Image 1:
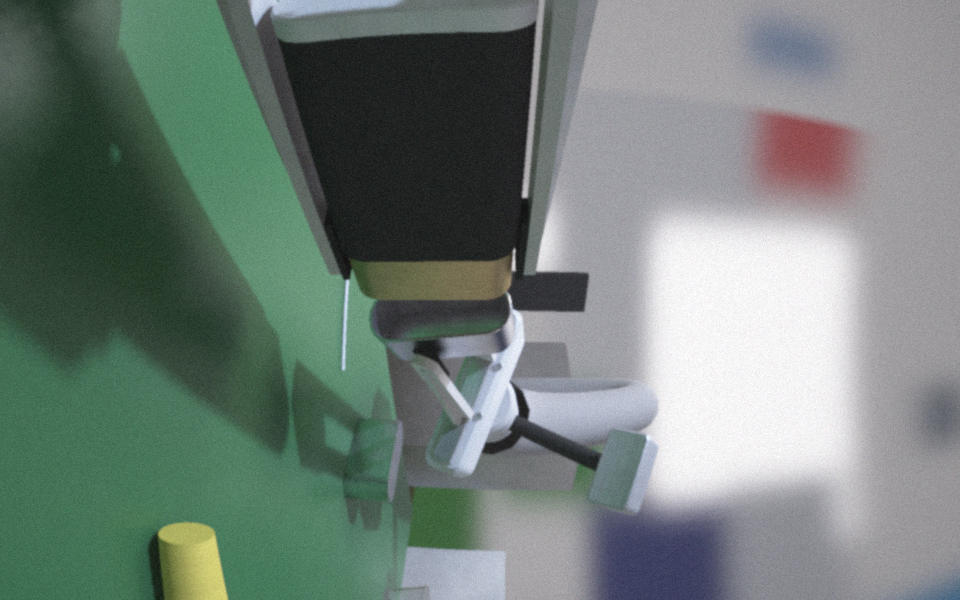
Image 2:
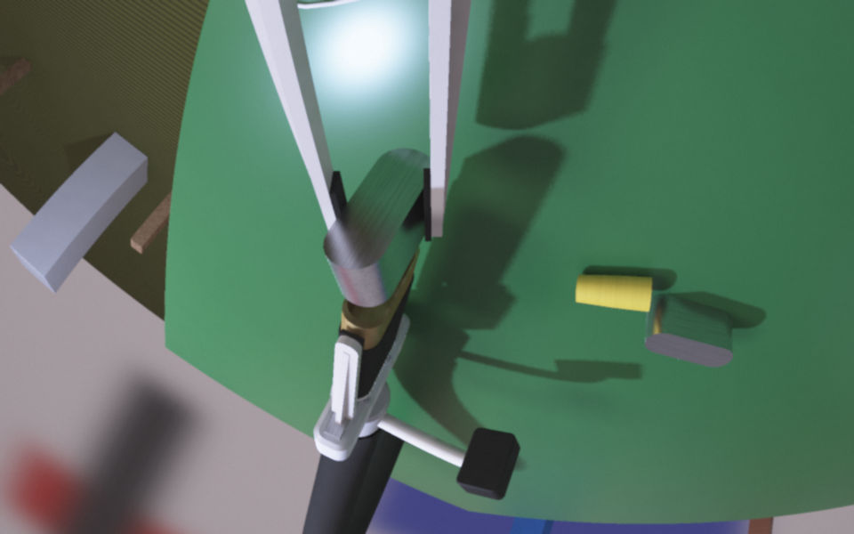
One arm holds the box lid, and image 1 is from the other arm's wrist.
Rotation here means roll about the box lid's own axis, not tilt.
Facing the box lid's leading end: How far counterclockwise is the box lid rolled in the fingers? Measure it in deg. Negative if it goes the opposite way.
25
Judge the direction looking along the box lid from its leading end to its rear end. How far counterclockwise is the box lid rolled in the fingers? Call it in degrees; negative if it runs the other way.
25
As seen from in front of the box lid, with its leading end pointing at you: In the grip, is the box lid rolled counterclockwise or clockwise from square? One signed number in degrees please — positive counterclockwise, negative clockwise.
25
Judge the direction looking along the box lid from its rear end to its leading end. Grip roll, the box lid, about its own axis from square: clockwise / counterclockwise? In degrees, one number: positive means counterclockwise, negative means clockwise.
-25
